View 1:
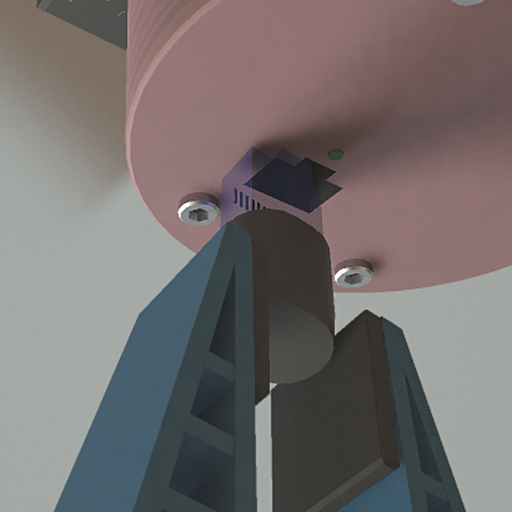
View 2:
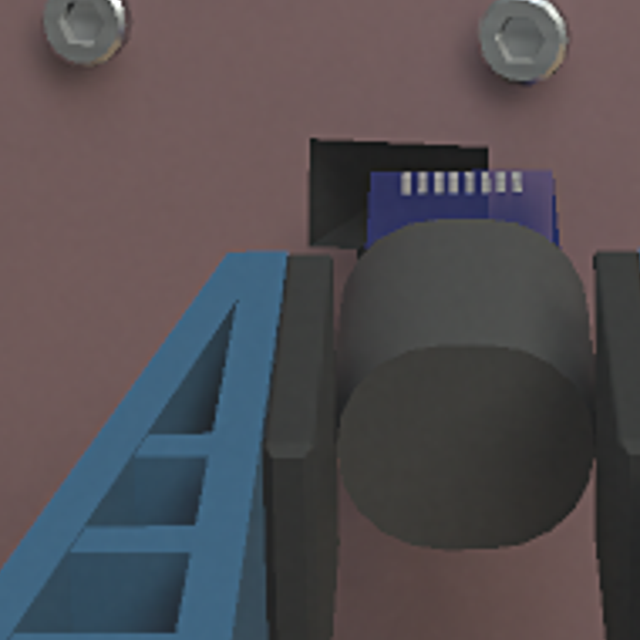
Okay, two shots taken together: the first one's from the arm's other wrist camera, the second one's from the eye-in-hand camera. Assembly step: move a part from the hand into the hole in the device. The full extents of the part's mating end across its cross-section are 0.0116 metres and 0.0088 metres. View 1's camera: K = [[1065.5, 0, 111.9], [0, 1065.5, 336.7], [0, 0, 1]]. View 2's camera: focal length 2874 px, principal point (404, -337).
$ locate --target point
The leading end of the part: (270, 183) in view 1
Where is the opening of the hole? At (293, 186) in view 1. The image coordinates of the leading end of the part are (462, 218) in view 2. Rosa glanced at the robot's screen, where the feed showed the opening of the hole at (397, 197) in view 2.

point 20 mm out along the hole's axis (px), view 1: (303, 308)
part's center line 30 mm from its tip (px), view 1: (273, 331)
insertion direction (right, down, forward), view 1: [0.02, -0.87, 0.50]
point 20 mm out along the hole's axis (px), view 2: (314, 252)
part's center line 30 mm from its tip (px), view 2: (465, 430)
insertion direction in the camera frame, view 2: [0.24, 0.02, 0.97]
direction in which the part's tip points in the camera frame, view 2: [0.01, -0.19, 0.98]
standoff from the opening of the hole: 0.20 cm
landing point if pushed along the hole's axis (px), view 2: (469, 212)
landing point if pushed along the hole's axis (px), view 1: (270, 171)

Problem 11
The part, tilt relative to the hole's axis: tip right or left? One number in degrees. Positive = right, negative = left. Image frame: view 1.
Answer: +1

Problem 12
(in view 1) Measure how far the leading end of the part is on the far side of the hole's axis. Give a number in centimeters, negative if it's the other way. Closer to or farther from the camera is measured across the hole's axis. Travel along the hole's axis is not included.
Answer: -0.38

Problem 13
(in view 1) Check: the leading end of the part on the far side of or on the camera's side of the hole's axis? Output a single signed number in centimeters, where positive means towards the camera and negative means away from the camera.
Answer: +0.38

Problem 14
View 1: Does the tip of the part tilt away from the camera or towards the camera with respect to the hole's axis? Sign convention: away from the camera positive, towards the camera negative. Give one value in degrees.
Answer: +18

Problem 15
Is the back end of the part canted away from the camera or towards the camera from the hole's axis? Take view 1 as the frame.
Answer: towards

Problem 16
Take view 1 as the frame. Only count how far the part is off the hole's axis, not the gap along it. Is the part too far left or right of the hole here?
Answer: left
